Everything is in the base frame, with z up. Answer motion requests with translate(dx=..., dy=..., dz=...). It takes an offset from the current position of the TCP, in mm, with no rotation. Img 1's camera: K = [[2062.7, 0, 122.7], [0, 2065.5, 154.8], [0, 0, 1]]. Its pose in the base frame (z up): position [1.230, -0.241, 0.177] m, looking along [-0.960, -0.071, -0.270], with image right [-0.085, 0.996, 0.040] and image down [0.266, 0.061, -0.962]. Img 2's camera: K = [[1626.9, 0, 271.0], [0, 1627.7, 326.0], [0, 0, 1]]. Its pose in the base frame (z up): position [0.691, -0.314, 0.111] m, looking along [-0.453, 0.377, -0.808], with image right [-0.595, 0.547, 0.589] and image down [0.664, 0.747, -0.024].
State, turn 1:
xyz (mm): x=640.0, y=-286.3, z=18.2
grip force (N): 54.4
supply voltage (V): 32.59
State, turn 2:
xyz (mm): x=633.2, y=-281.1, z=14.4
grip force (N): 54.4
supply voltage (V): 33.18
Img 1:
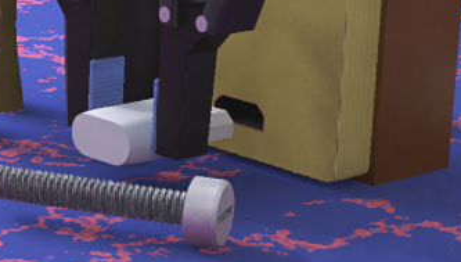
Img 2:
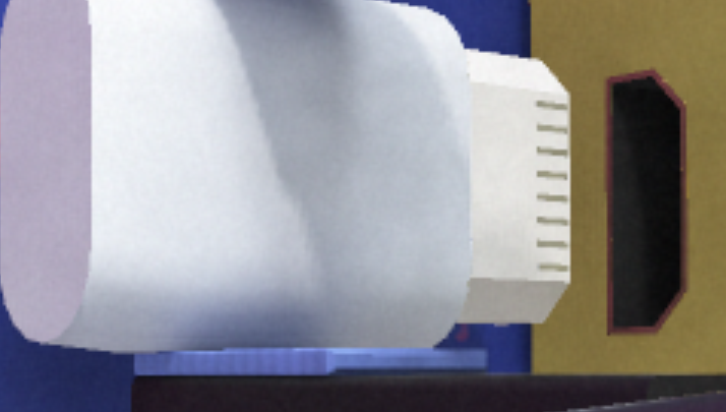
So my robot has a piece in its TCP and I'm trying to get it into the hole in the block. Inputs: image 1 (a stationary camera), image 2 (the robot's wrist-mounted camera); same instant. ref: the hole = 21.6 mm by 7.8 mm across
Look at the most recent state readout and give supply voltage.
33.18 V
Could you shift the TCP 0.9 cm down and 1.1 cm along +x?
translate(dx=11.0, dy=0.0, dz=-9.0)
